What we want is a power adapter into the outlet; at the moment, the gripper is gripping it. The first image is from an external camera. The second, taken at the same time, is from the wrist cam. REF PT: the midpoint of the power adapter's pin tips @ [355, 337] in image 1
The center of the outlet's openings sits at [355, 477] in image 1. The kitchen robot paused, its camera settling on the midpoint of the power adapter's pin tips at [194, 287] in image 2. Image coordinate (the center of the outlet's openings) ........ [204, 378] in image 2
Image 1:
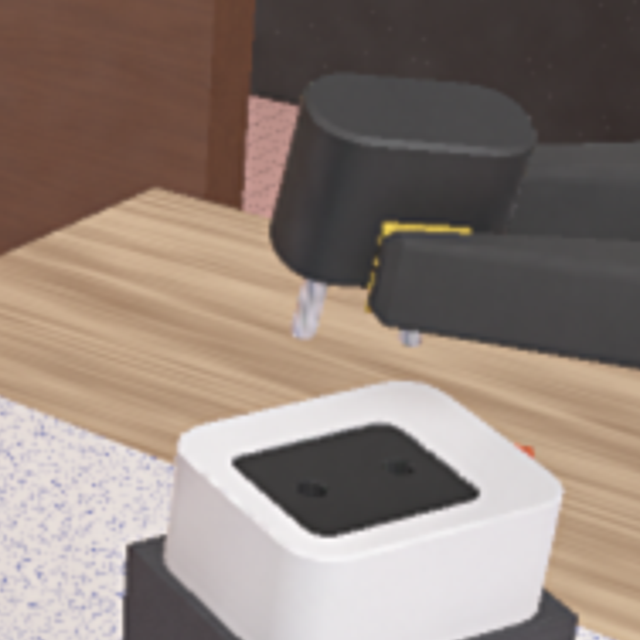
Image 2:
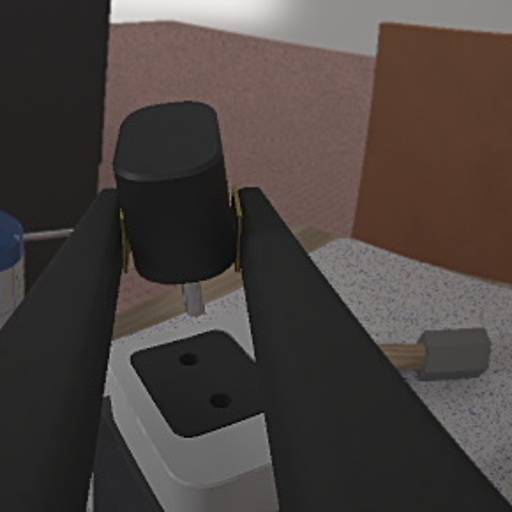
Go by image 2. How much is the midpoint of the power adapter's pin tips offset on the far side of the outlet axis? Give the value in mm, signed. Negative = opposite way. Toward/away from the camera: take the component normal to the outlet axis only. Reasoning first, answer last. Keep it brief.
Image 2: leading end at [194, 287], outlet at [204, 378]
Image 1: leading end at [355, 337], outlet at [355, 477]
Let g be the gap along the axis, d the offset away from image 2's camera, and s the offset to the right in image 2
s ≈ -1.8 mm
In image 2 it looks 24.0 mm out along the axis: 0.7 g + 0.71 d + 0.01 s = 24.0
In image 1 it looks 23.8 mm out along the axis: 0.86 g - 0.14 d + 0.49 s = 23.8
Solving: g = 29.5 mm, d = 4.8 mm
Answer: 4.8

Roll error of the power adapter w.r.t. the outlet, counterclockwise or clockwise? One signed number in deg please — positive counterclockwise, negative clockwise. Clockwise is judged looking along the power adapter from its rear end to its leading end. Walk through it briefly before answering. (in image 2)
Across its leading end, its midline runs from [186, 288] to [203, 286]
Matched to the outlet, that would run from [187, 290] to [202, 284]
So it's rolled about 23° clockwise
Answer: -23

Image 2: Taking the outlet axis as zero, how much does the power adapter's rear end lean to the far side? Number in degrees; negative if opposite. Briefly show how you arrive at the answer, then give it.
If it were straight, the power adapter would be seen about 54° from end-on
It's seen about 50° from end-on
Its rear end leans 54 - 50 = 4° to the near side, so its leading end points to the far side
Answer: -4

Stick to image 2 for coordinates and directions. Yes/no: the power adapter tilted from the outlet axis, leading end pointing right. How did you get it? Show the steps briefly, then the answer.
Leading end at [194, 287]
30 mm back along its center line: [177, 191]
If it were straight, that would be at [191, 185]
The difference has a component of 14.5 px left
At about 4.45 px/mm, that's 14.5 / 4.45 = 3.3 mm
Its rear end leans asin(3.3 / 30) = 6° that way, so its leading end points right
Answer: Yes
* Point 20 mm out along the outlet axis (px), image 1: [371, 380]
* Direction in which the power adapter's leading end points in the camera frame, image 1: [-0.12, 0.78, 0.61]
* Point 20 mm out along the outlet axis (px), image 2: [203, 326]
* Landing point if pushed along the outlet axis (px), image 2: [197, 368]
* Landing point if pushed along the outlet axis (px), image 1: [332, 482]

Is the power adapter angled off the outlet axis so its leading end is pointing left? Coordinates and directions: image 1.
Yes

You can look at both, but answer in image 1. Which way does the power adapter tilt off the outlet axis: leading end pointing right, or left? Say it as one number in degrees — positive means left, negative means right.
6
